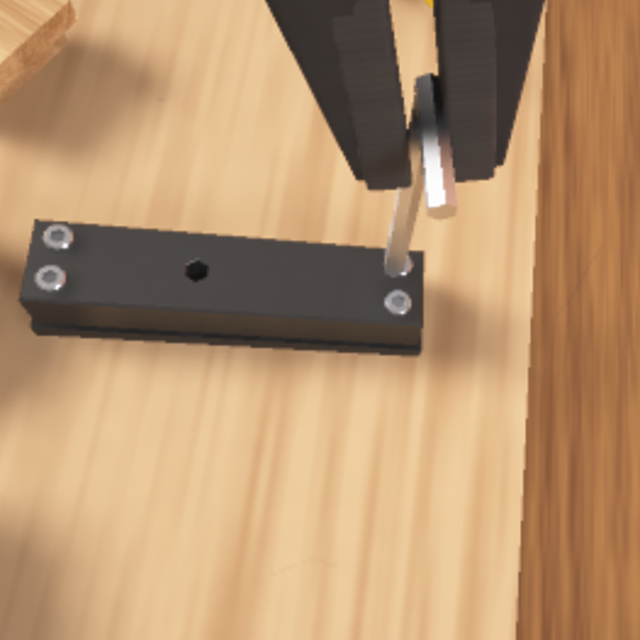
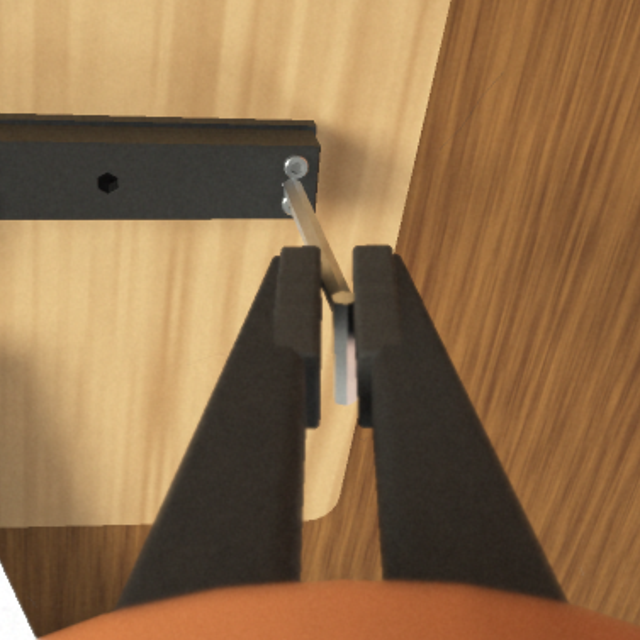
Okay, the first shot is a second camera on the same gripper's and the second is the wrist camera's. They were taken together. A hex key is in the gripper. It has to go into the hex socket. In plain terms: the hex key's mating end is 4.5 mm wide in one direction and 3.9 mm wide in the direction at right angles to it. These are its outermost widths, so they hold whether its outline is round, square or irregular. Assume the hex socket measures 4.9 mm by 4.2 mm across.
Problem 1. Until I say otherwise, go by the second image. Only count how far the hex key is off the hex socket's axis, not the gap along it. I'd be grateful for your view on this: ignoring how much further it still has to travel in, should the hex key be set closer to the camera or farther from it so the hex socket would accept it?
closer
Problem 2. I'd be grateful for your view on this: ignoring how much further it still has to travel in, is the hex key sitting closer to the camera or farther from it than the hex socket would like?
farther
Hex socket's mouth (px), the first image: (196, 270)
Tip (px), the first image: (393, 268)
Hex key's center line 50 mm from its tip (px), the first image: (426, 112)
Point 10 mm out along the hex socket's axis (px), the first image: (189, 246)
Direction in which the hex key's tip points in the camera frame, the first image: [-0.19, 0.33, 0.92]
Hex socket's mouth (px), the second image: (108, 183)
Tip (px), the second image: (291, 186)
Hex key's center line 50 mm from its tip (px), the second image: (339, 298)
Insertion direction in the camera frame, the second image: [-0.22, -0.50, 0.84]
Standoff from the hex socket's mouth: 0.5 cm
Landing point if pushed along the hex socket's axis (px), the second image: (288, 178)
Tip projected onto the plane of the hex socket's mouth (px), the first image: (391, 278)
